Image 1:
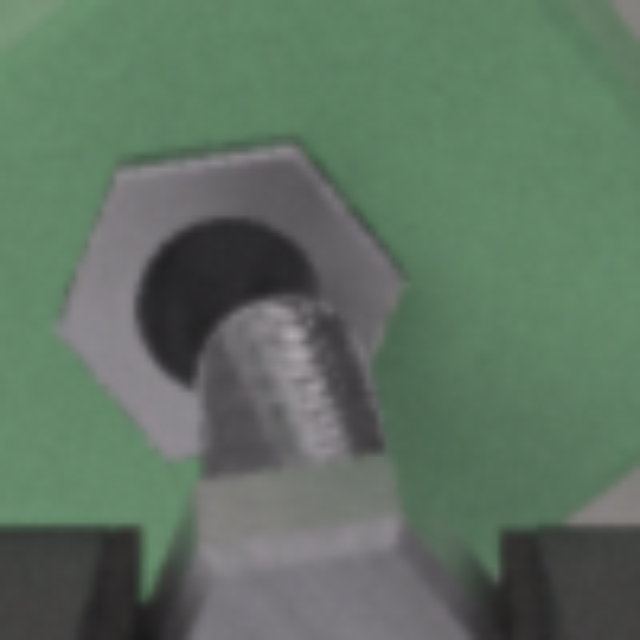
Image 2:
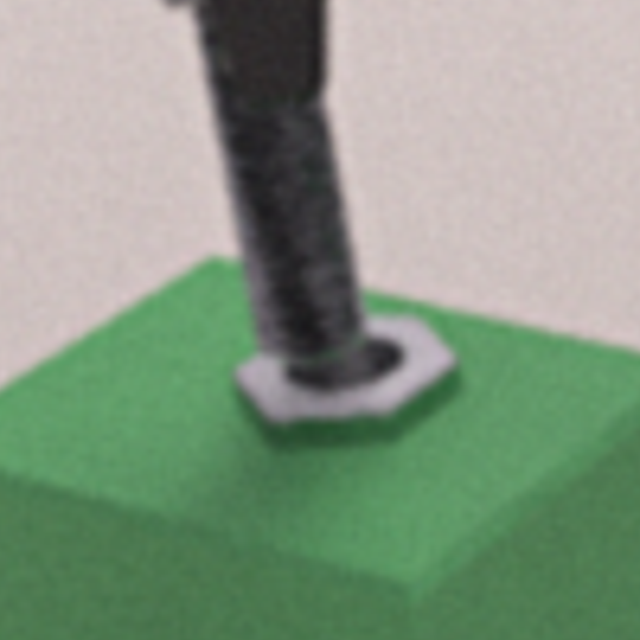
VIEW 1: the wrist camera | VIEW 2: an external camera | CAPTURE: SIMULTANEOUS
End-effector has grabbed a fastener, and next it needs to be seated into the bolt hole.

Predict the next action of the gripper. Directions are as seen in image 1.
Tilt the fastener's back end 2° left, pivoting on its tip. Shift the fastener 3.0 mm left and 2.7 mm toward the camera. Then push it straight in.

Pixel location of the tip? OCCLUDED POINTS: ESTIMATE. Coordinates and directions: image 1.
(283, 378)

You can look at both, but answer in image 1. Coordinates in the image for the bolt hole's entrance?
(229, 308)

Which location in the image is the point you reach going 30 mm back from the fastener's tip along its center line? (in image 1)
(311, 582)

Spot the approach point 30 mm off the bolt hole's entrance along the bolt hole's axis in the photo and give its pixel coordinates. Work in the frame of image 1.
(225, 480)

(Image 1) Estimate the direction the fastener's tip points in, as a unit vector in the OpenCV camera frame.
[-0.07, -0.31, 0.95]

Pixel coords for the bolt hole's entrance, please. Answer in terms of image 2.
(344, 362)

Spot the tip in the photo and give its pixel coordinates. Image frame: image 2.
(313, 336)

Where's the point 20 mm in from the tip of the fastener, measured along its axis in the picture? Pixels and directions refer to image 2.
(273, 127)

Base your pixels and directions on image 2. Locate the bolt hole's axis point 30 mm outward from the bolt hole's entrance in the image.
(293, 44)

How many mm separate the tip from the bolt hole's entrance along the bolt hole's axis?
4.7 mm

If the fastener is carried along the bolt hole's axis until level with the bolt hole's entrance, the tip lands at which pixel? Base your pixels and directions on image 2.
(321, 384)

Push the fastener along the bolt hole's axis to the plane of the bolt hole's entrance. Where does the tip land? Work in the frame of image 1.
(283, 354)

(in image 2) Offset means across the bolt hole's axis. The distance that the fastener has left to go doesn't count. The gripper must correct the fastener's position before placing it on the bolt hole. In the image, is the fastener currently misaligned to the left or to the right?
To the left
